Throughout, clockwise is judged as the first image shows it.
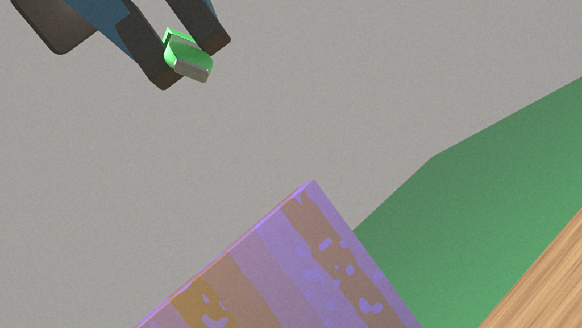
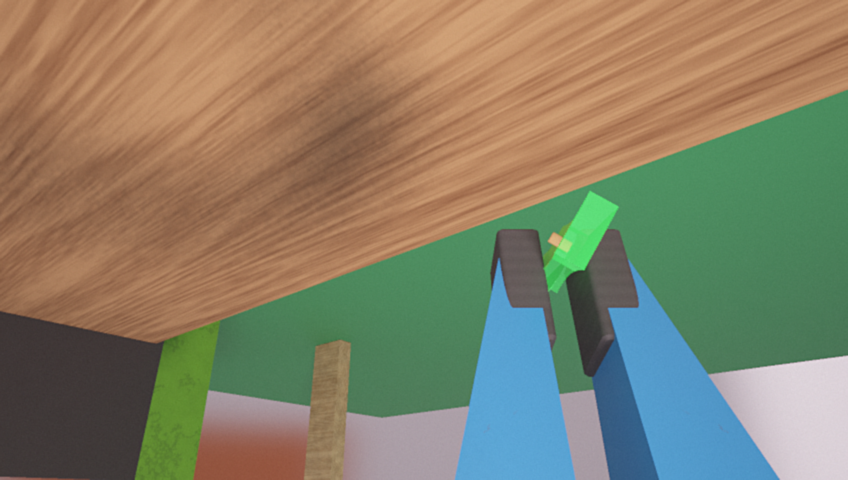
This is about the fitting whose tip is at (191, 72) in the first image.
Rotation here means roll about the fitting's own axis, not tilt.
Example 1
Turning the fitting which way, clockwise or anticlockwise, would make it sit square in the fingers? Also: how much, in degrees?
32° clockwise
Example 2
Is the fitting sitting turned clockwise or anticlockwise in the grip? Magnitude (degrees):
32° anticlockwise
